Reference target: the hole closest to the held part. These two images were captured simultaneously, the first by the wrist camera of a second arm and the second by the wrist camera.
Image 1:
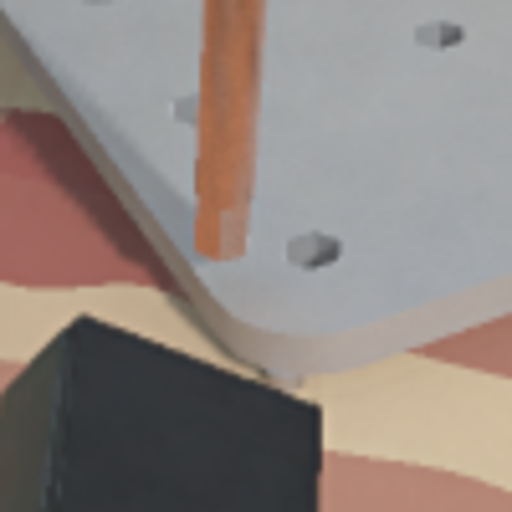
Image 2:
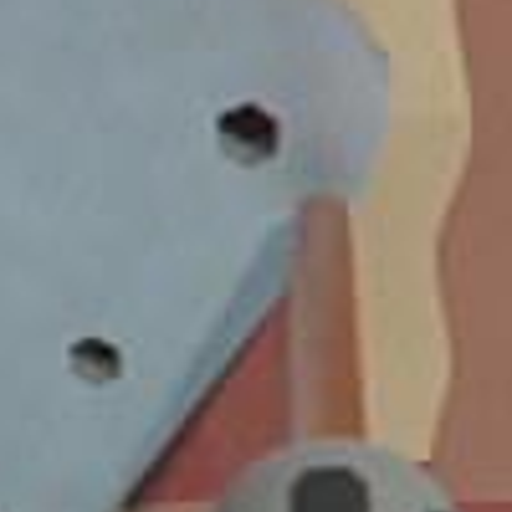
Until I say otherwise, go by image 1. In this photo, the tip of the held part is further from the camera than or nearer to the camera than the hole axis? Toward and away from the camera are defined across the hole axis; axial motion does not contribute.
nearer
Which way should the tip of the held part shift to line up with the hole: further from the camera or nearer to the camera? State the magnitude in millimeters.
further, 3 mm
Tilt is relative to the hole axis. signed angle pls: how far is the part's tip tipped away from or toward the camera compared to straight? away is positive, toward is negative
+6°
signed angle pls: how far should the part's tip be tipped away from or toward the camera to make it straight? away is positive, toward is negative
-6°
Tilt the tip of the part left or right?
Right
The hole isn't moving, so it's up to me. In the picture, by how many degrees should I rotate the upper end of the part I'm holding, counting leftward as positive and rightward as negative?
7°
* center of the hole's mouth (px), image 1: (311, 250)
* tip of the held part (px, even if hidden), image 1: (221, 245)
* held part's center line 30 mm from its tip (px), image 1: (231, 70)
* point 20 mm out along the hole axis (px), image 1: (303, 130)
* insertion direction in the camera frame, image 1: [0.03, 0.85, 0.53]
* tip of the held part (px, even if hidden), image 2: (320, 219)
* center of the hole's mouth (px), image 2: (248, 136)
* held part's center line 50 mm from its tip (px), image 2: (327, 406)
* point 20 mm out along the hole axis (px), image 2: (242, 222)
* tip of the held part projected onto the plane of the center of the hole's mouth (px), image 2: (320, 200)
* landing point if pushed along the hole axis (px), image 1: (223, 272)
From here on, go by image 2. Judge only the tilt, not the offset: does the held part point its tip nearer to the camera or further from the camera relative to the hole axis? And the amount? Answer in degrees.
further, 9°
